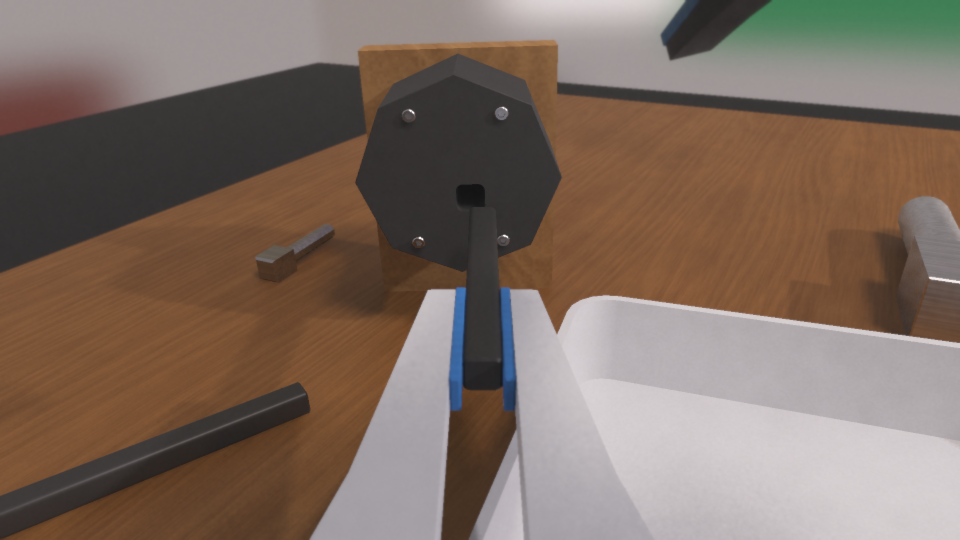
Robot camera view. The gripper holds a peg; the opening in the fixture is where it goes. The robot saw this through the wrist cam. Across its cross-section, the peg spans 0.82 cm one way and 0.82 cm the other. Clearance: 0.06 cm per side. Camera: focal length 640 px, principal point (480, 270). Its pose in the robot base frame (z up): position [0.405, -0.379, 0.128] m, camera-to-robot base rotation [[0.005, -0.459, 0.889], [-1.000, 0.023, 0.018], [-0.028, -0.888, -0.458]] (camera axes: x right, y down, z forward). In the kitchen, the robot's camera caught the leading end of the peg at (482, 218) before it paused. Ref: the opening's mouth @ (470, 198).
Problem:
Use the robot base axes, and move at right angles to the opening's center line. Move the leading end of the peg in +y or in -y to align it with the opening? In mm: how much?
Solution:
+y, 4 mm
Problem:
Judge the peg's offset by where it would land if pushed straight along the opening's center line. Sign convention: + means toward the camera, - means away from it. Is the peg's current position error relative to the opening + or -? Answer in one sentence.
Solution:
The error is -.
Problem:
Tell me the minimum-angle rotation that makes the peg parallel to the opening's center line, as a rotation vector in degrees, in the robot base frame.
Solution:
[0, 0, 0]
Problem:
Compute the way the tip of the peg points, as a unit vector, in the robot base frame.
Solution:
[1.00, 0.00, 0.00]
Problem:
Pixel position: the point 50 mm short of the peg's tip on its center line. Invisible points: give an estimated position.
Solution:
(482, 299)
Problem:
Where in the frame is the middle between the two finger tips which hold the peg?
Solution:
(482, 301)
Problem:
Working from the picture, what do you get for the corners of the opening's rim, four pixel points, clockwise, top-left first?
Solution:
(455, 184), (484, 183), (485, 211), (456, 211)
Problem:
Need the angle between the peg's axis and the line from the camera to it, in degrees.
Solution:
23°
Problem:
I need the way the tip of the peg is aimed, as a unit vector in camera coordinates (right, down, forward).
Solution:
[0.00, -0.46, 0.89]
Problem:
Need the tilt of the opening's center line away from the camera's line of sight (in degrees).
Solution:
21°
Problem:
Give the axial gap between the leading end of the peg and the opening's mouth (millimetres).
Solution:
9 mm
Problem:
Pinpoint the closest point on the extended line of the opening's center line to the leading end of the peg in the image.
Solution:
(470, 208)
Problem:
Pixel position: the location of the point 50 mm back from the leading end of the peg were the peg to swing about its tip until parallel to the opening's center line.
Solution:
(482, 298)
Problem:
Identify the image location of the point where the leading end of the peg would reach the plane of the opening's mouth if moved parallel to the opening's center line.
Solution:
(482, 207)
